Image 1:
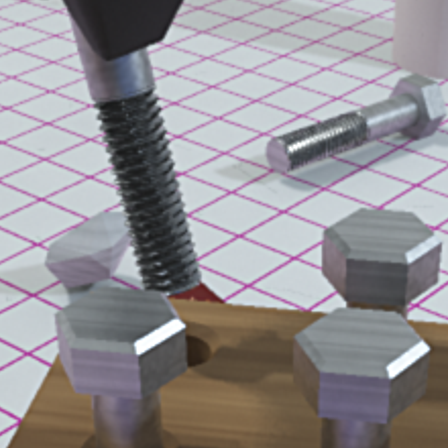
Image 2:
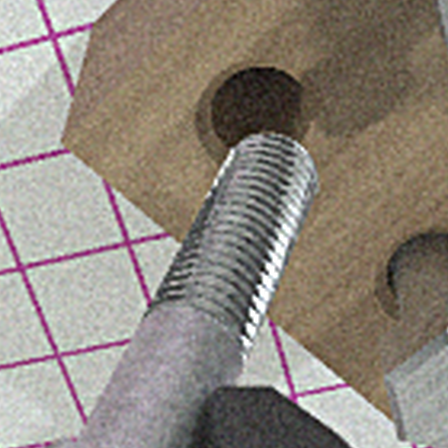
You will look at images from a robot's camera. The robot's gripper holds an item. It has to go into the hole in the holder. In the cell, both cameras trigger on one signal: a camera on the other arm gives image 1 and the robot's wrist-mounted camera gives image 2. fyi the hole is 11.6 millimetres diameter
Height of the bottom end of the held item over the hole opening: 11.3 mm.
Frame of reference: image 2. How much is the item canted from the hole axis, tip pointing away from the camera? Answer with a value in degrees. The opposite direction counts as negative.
-3
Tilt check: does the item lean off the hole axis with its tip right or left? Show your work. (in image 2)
Tip at (273, 172)
30 mm back along its center line: (188, 352)
If it were straight, that would be at (282, 342)
The difference has a component of 95.2 px left
At about 11.9 px/mm, that's 95.2 / 11.9 = 8.0 mm
Its tail end leans asin(8.0 / 30) = 15° that way, so its tip points right
Answer: right
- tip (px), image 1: (173, 286)
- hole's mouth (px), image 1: (175, 343)
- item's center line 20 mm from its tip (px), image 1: (140, 159)
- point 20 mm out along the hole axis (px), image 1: (169, 232)
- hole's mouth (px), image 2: (261, 119)
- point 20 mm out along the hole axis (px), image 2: (265, 208)
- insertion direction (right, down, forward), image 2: [0.10, -0.48, 0.87]
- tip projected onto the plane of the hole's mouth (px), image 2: (270, 124)
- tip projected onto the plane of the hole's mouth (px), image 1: (176, 347)
